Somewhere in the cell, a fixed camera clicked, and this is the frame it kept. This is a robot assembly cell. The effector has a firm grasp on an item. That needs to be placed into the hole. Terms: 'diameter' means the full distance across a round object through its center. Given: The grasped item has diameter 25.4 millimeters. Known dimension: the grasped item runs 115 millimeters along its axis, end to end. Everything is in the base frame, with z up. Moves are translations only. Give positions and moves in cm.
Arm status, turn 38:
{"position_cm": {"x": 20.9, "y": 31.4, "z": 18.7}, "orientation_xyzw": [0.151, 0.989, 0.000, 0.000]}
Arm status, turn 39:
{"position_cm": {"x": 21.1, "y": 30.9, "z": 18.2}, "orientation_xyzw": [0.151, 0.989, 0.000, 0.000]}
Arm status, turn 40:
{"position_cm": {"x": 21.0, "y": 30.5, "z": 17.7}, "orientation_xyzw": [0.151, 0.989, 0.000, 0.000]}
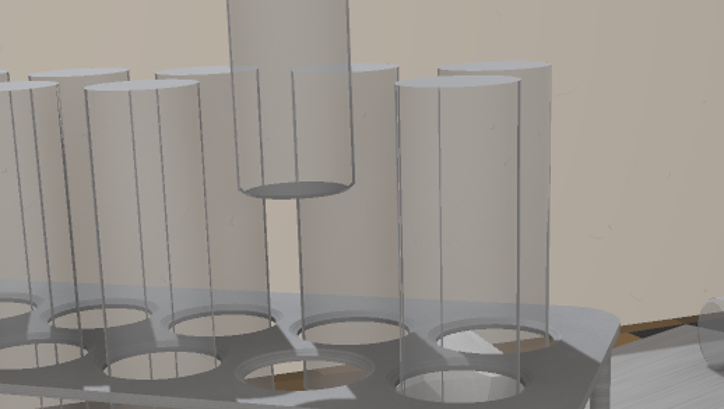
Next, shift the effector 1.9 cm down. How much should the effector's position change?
{"x": 0.0, "y": 0.0, "z": -1.9}
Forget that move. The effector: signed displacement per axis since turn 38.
{"x": 0.1, "y": -0.9, "z": -1.0}
